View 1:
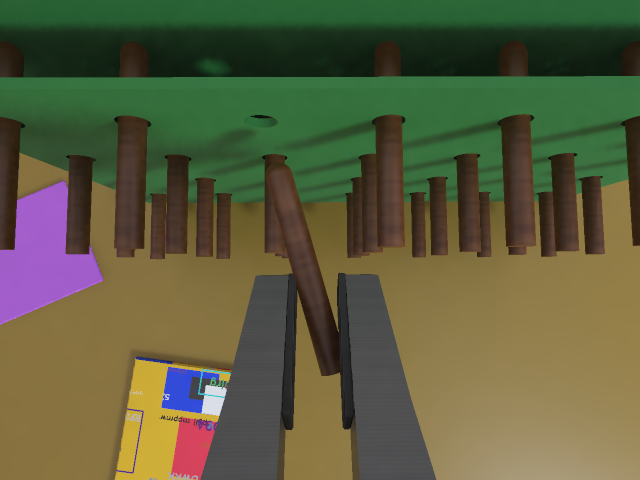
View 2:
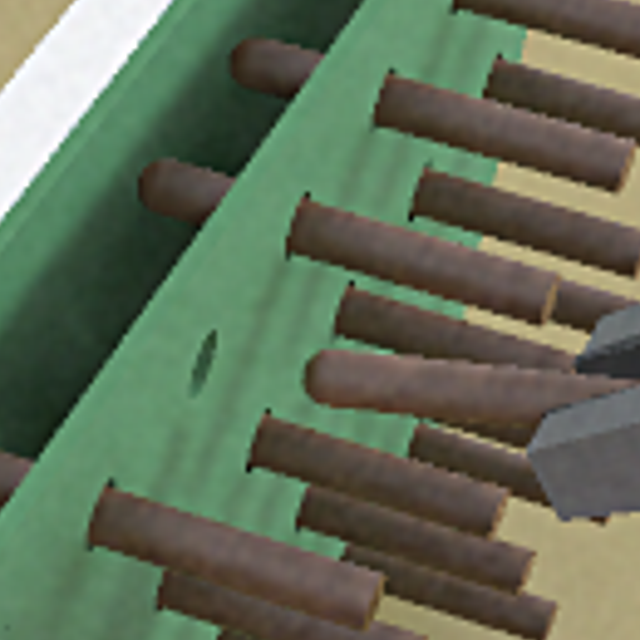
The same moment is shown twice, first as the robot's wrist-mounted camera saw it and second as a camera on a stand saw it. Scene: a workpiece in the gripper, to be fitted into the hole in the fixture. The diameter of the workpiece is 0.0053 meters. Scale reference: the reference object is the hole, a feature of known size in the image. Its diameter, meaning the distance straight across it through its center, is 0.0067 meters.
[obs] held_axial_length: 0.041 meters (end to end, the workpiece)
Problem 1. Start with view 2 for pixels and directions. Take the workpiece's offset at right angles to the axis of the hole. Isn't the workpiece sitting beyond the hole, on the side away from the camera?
Yes
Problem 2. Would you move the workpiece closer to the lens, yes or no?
Yes
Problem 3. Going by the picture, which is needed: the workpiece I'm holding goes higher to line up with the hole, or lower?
lower
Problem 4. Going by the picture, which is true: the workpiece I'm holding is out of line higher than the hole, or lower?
higher
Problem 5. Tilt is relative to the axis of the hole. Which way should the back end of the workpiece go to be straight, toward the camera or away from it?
Toward the camera, by 12°.
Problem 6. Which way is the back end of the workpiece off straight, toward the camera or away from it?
Away from the camera, by 12°.
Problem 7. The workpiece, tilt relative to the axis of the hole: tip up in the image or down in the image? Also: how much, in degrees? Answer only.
down, 11°
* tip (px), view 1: (275, 163)
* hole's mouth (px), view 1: (261, 121)
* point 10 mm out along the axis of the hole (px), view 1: (260, 171)
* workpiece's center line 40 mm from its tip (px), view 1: (332, 364)
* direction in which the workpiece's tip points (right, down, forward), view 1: [-0.28, -0.95, 0.10]
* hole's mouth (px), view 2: (203, 364)
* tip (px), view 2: (302, 374)
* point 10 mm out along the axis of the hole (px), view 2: (306, 396)
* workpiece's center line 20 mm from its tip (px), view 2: (524, 398)
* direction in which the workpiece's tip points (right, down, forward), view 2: [-0.98, -0.13, 0.13]
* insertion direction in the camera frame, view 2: [-0.90, -0.34, 0.29]
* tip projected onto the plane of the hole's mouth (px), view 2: (214, 347)
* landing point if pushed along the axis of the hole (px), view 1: (275, 121)
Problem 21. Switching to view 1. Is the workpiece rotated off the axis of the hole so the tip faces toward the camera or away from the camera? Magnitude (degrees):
away, 4°
